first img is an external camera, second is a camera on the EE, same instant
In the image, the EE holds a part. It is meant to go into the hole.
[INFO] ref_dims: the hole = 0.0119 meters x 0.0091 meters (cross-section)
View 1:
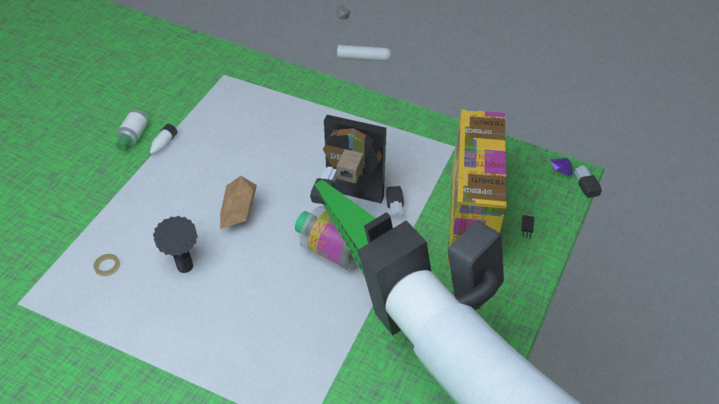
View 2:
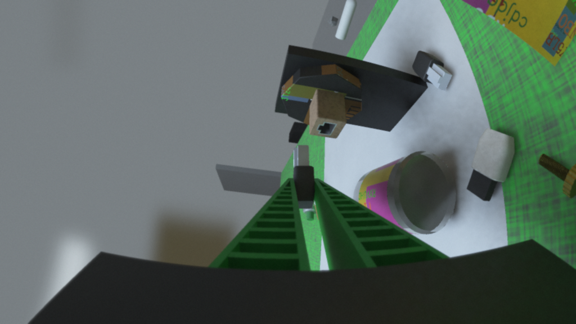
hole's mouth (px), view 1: (346, 174)
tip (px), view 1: (331, 170)
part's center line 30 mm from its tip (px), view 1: (320, 195)
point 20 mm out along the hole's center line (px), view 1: (339, 189)
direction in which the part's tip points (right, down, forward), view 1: [0.31, -0.75, 0.58]
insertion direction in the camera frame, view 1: [0.31, -0.72, 0.62]
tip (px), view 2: (302, 149)
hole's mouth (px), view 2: (327, 128)
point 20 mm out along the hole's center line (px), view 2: (328, 157)
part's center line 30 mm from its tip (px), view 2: (303, 195)
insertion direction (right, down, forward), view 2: [0.05, -0.89, 0.46]
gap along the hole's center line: 11.2 mm
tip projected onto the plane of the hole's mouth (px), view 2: (302, 134)
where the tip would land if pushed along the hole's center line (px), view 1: (335, 162)
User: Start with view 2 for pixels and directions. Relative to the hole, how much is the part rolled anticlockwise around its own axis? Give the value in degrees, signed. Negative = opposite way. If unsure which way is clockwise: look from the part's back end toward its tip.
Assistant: 9
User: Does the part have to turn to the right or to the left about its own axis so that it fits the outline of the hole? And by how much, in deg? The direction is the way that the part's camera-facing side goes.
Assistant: right, 9°
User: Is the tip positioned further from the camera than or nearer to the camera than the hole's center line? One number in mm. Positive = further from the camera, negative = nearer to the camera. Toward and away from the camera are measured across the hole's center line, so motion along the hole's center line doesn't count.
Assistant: 6.8
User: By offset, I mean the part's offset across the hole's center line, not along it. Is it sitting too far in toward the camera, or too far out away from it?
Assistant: Too far out away from it
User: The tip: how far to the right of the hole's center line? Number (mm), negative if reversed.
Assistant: -15.6
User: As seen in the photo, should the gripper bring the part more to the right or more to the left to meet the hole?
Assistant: It should bring it more to the right.
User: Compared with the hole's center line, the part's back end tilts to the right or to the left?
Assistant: right
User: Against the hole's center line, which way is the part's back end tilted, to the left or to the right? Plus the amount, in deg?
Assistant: right, 3°
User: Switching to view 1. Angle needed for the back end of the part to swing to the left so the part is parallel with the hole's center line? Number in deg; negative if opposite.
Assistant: 1
